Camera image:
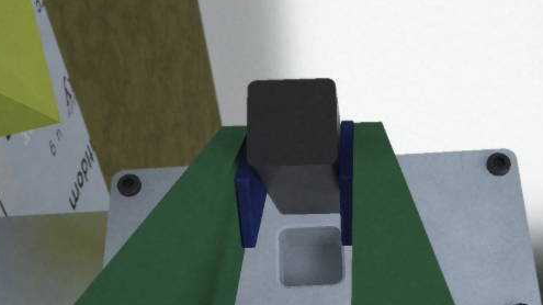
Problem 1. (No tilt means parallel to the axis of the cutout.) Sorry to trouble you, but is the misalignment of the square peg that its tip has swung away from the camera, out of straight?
Yes
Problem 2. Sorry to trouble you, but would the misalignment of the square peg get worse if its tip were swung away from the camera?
Yes
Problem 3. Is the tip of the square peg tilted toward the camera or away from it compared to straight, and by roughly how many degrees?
Away from the camera, 14.8°
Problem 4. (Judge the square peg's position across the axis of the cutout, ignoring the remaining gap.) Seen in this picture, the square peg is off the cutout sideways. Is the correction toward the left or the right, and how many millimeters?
Toward the left, 3.3 mm
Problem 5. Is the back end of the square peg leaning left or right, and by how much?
Left, 2.6°
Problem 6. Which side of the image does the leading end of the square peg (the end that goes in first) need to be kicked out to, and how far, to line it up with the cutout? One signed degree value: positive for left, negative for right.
2.6°
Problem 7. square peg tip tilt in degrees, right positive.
2.6
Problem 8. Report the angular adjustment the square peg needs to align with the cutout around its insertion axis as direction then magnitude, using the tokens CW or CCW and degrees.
CCW 2.0
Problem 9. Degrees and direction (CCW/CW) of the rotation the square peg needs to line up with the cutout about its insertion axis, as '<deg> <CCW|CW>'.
2.0 CCW
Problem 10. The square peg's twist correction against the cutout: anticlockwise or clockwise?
The twist correction is anticlockwise.
